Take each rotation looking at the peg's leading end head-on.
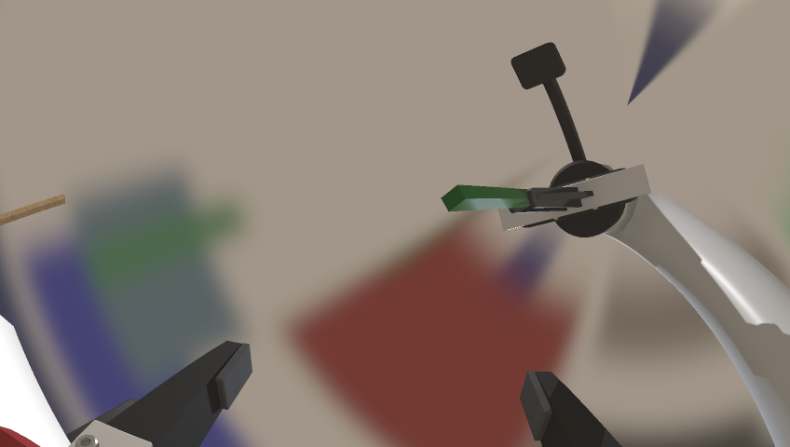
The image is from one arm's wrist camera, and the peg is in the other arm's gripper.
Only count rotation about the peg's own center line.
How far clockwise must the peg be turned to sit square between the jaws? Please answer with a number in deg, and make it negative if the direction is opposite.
19
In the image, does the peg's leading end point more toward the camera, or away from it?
Toward
